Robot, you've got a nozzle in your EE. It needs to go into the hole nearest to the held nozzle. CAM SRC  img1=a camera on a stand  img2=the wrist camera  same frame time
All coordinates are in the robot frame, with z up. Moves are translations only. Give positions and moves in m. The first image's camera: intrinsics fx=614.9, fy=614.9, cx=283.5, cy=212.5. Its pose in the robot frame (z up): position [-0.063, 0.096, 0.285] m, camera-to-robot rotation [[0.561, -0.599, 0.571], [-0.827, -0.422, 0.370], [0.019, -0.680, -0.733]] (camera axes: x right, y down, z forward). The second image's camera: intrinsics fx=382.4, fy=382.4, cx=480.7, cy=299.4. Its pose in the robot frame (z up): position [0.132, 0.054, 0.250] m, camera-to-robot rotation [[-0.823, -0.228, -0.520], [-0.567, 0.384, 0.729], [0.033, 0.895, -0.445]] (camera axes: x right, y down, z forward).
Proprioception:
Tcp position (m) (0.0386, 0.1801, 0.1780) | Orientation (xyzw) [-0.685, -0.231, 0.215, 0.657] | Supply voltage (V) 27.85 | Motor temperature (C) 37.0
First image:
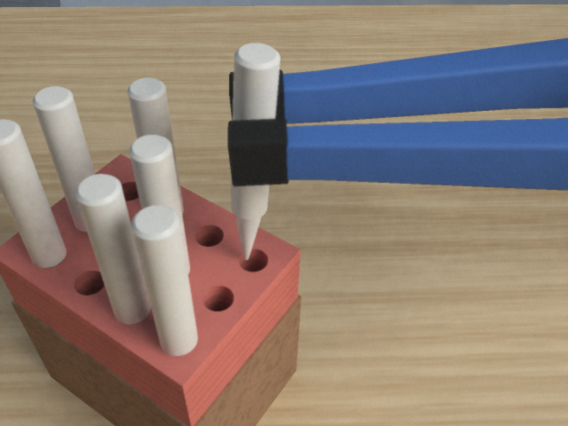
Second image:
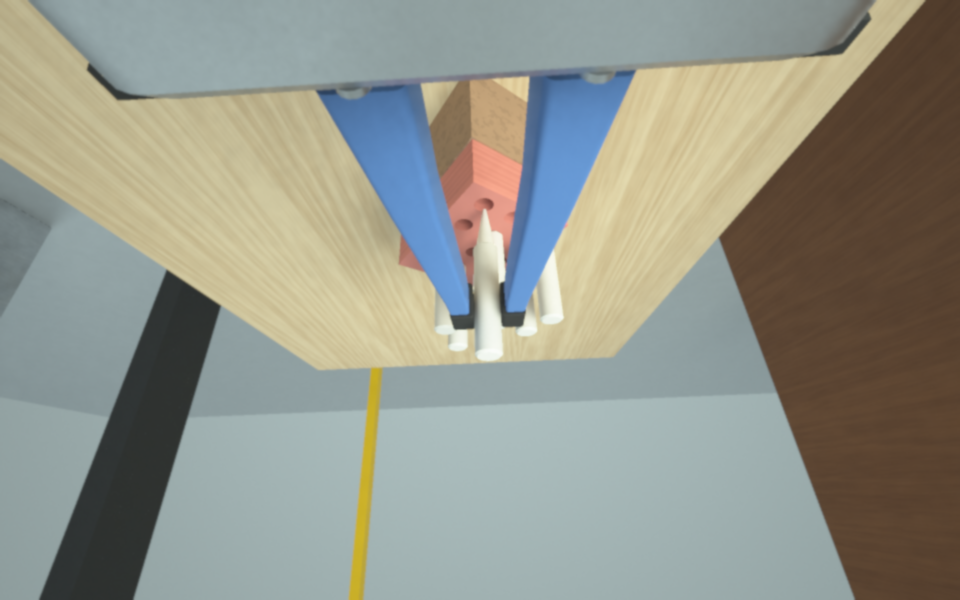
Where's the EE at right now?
(0.0386, 0.1801, 0.1780)
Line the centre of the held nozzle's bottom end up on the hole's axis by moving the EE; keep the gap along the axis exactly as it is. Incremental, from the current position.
(0.0015, -0.0019, 0.0000)
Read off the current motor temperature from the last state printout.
37.0 C
